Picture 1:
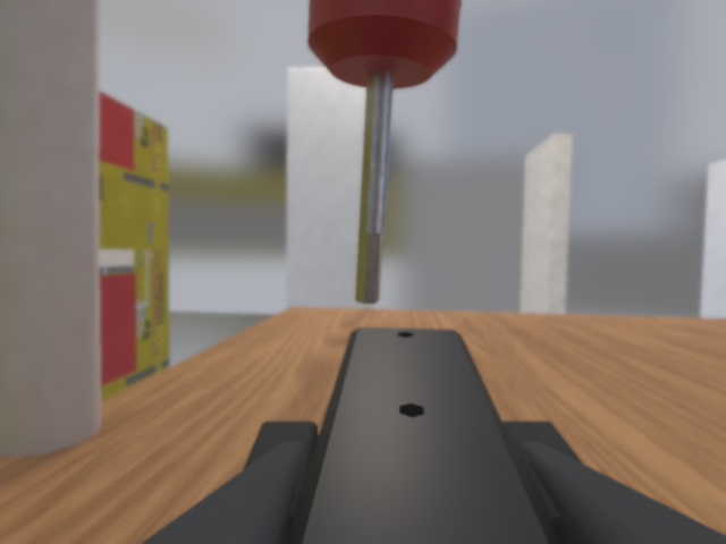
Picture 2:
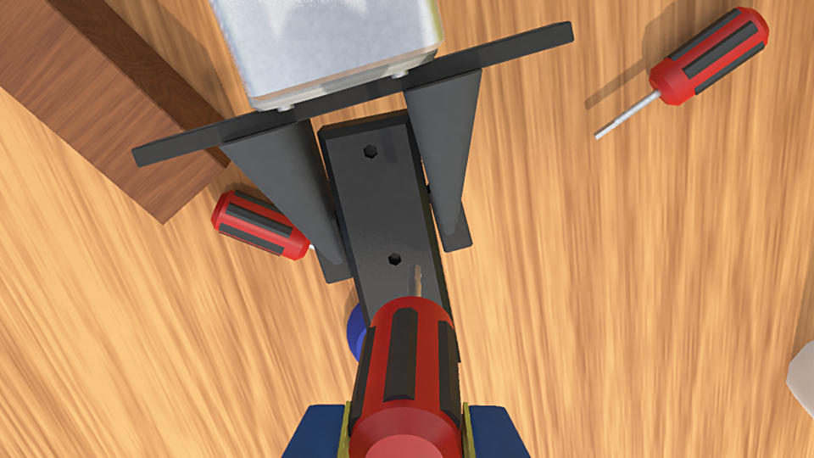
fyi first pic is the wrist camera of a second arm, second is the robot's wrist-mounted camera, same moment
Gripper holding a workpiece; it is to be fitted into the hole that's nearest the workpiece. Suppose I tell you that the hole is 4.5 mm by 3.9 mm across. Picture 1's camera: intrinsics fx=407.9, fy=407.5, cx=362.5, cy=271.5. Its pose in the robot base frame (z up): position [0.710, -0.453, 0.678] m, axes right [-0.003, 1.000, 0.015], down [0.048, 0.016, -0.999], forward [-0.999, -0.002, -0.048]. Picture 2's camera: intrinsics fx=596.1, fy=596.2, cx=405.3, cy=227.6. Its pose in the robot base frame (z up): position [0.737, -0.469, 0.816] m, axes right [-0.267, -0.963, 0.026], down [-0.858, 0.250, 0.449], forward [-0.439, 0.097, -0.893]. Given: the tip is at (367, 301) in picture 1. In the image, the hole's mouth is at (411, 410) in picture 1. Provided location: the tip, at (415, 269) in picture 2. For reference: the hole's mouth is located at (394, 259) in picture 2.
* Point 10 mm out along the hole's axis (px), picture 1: (413, 350)

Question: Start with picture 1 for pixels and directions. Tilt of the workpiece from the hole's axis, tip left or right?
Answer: Left
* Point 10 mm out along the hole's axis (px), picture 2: (394, 271)
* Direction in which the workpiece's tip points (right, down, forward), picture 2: [0.04, -0.37, 0.93]
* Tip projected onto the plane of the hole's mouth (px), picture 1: (366, 417)
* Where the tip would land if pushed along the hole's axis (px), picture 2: (414, 246)
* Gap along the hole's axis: 18.3 mm
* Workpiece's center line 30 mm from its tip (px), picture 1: (380, 81)

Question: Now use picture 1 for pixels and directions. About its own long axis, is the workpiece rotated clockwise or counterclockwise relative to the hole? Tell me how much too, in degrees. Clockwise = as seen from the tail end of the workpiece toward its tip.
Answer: Clockwise, 12 degrees

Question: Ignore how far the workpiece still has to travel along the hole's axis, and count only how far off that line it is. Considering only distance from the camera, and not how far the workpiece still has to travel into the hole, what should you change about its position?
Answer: Move it farther from the camera

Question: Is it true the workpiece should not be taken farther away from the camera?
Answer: No

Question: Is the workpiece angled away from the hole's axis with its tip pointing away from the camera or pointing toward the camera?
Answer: Toward

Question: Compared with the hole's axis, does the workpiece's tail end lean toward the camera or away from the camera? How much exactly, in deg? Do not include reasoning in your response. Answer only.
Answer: Away, 3 degrees
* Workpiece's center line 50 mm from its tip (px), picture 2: (409, 375)
